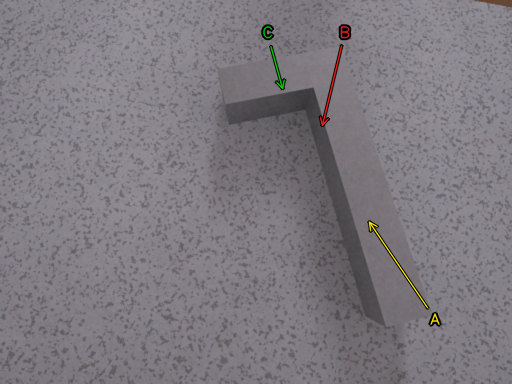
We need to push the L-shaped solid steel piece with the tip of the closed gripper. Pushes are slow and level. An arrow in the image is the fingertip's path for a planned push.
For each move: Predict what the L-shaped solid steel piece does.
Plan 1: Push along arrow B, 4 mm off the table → It slides, and turns counterclockwise by about 10° (seen from above).
